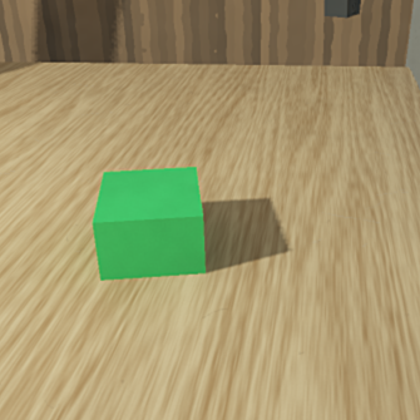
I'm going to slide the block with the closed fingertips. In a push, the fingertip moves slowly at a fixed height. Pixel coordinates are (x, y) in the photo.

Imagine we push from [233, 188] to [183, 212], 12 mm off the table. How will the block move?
It slides, and turns counterclockwise by about 5° (seen from above).
